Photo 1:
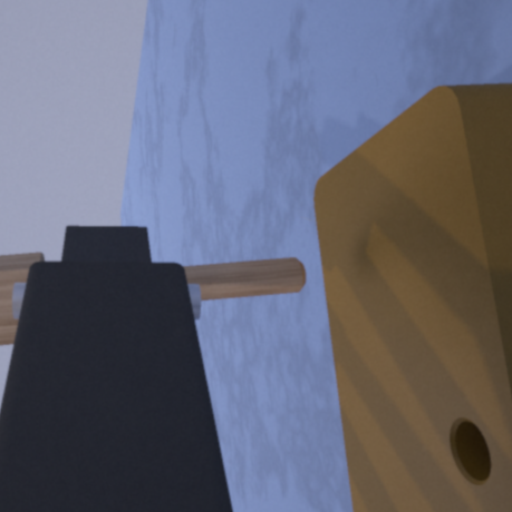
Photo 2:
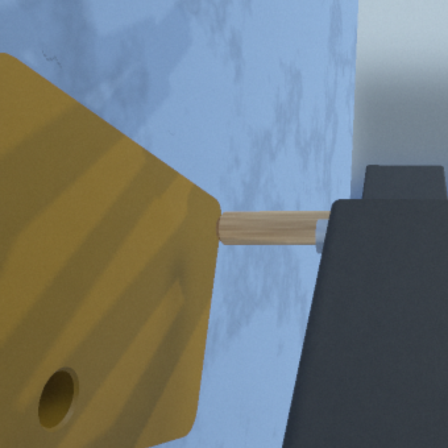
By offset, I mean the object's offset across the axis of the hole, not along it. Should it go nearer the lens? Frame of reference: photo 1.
Yes

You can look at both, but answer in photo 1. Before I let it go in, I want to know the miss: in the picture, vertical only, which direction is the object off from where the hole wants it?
Up

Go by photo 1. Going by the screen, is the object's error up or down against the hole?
The error is up on the screen.
